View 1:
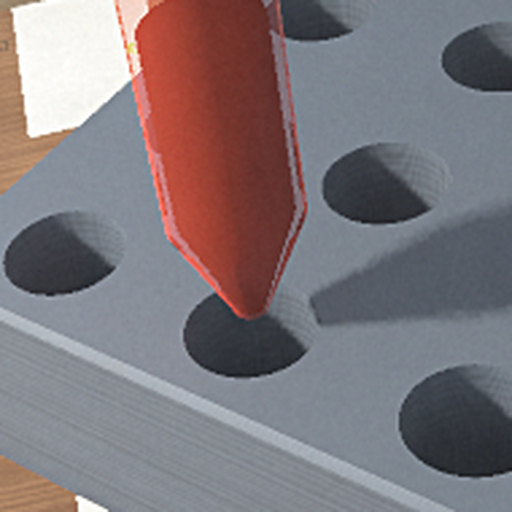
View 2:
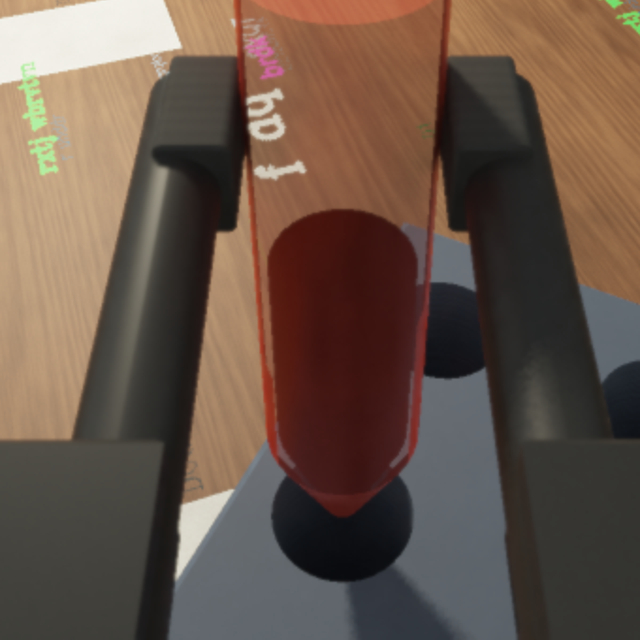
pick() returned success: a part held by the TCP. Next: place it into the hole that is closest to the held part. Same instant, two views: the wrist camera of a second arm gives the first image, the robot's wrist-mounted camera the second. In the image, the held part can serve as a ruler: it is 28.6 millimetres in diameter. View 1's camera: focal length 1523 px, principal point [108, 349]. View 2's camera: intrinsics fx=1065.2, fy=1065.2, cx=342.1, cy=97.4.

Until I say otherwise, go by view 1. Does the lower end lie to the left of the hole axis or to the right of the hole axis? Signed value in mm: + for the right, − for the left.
1.0

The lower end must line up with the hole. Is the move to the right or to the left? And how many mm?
left, 1.0 mm

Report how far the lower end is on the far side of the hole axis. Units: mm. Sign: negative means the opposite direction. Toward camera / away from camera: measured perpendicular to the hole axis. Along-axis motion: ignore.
-0.3

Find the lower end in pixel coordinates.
[252, 307]

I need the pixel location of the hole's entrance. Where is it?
[251, 328]

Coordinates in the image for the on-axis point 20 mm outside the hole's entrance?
[238, 259]

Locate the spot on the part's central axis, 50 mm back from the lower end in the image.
[217, 117]

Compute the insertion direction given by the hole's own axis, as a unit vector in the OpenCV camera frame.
[0.19, 0.70, 0.69]

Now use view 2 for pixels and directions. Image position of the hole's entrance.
[342, 512]

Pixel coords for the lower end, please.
[342, 500]

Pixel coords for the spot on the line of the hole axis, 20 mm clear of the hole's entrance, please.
[342, 457]

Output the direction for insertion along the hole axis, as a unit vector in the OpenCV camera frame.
[0.00, 0.78, 0.62]

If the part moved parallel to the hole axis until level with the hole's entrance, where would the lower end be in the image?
[342, 517]

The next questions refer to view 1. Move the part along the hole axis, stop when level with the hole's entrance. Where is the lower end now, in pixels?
[255, 328]
